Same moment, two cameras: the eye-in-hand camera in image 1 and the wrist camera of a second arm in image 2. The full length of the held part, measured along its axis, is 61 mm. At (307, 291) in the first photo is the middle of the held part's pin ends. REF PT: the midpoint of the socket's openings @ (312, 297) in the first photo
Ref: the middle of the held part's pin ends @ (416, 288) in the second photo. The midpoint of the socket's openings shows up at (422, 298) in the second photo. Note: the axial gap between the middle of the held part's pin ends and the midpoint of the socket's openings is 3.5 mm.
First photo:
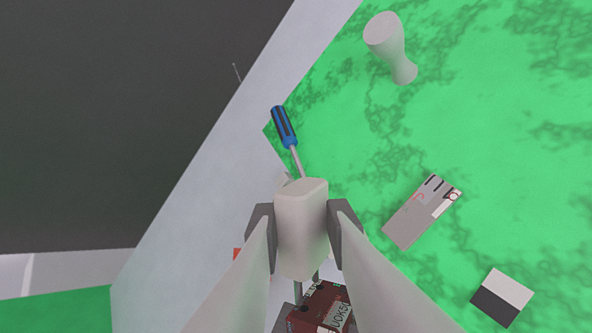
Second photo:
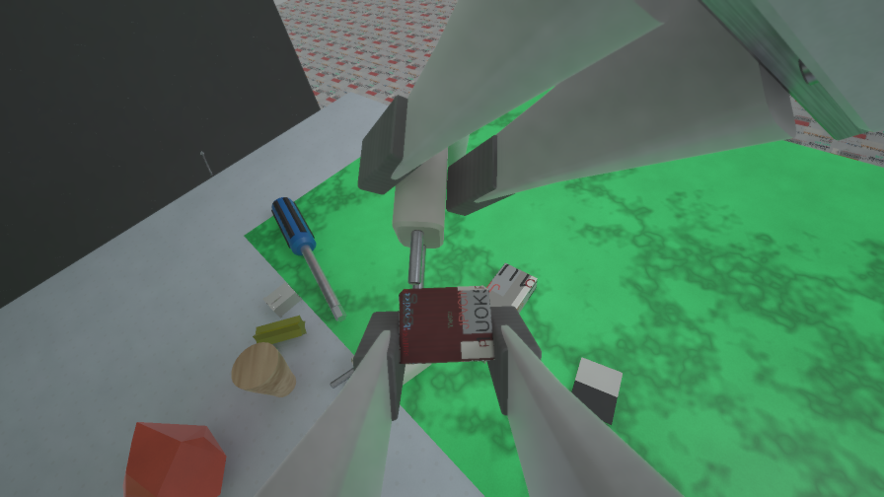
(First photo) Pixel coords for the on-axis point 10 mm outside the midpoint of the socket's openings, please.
(311, 280)
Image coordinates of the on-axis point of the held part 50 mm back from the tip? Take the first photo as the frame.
(303, 206)
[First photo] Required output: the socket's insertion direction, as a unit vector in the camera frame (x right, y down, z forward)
[0.10, 0.99, 0.12]
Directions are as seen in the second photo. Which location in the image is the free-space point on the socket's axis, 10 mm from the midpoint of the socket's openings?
(422, 270)
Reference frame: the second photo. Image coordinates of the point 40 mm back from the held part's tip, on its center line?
(423, 183)
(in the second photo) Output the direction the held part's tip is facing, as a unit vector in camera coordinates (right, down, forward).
[-0.05, 0.97, -0.24]
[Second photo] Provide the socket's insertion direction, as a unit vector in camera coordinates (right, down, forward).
[0.04, 0.95, -0.31]
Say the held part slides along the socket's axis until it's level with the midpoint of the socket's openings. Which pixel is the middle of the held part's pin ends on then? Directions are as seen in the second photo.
(416, 298)
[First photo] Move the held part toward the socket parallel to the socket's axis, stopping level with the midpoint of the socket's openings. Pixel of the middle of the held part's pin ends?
(308, 297)
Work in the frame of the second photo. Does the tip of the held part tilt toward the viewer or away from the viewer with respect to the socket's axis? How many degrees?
Away, 5°
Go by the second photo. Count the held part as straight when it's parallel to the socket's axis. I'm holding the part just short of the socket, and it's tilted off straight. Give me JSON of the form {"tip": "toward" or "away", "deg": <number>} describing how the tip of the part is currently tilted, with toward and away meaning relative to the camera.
{"tip": "away", "deg": 5}
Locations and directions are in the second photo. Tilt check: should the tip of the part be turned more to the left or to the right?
right
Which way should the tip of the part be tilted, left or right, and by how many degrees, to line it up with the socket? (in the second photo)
Right, 5 degrees
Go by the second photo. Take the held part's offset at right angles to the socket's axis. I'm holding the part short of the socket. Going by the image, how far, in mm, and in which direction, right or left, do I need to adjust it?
2.2 mm, right
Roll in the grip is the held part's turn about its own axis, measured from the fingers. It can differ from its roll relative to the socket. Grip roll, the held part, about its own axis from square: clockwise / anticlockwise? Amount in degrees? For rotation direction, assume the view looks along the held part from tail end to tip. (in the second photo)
Clockwise, 31°
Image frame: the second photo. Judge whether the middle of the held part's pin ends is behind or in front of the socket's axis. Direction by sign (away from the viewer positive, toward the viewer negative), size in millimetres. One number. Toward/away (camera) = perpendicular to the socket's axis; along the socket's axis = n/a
-0.8
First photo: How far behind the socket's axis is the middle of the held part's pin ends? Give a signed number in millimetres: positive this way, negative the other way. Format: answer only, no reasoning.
0.4
